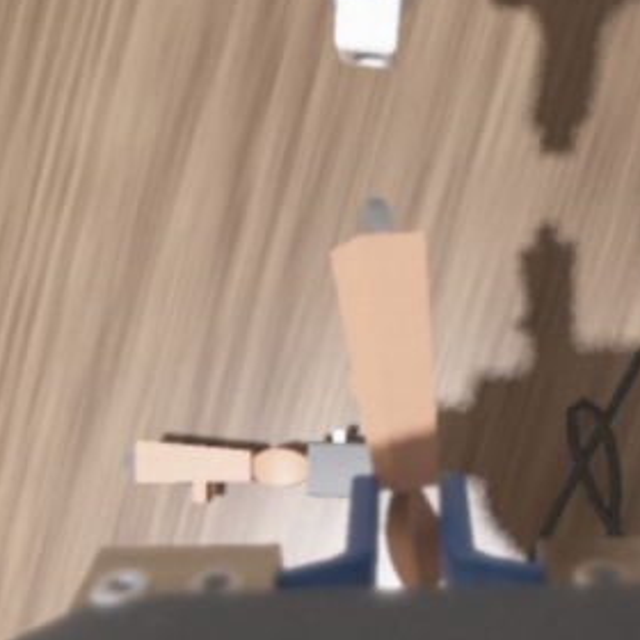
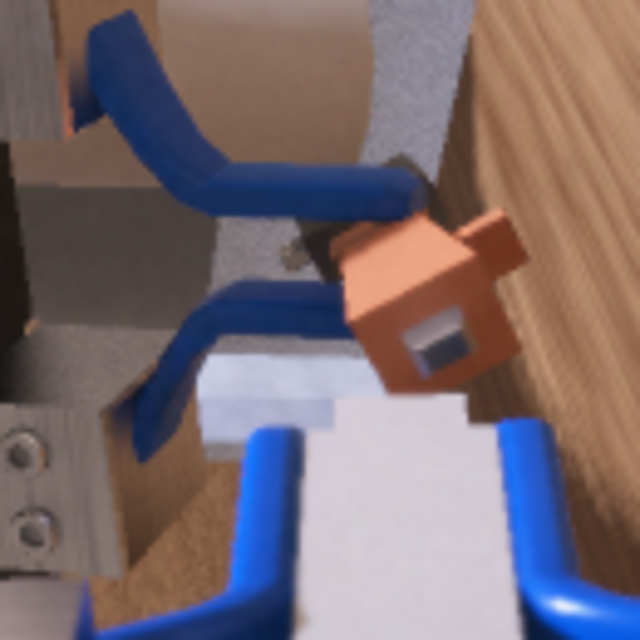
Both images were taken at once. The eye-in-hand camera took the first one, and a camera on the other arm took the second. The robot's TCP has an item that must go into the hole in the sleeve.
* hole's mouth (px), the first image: (367, 58)
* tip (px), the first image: (370, 201)
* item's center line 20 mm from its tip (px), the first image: (392, 371)
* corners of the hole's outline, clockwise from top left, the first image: (350, 50), (380, 54), (383, 65), (353, 62)
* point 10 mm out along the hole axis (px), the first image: (359, 157)
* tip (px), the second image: (445, 351)
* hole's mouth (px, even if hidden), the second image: (401, 436)
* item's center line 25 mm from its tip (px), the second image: (404, 280)
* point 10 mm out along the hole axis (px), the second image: (399, 363)
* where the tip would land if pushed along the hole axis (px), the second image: (453, 454)
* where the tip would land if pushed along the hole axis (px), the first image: (380, 67)

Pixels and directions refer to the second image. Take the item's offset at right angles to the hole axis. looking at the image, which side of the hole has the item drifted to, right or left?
right

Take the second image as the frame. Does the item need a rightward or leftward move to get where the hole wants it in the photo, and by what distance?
Leftward, 3 mm

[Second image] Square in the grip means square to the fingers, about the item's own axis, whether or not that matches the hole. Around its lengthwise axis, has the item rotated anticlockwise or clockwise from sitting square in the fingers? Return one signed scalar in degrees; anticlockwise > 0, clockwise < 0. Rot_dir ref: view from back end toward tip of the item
-24

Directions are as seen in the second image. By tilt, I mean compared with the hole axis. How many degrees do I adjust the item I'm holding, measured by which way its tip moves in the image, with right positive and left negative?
-6°

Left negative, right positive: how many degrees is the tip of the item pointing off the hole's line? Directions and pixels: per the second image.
6°

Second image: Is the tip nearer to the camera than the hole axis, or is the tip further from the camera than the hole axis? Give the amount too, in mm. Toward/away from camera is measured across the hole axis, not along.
1 mm further

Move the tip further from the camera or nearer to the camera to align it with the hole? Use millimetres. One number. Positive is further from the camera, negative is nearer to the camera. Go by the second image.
-1

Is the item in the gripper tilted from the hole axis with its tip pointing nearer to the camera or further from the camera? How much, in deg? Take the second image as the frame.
13° nearer

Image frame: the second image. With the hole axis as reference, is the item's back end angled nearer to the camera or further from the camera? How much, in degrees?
13° further

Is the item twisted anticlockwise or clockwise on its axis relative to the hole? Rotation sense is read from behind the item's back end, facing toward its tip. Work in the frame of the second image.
clockwise

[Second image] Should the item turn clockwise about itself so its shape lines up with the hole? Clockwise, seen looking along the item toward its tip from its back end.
no

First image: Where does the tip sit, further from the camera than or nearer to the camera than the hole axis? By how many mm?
3 mm further

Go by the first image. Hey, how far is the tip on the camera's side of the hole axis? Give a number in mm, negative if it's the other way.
-3
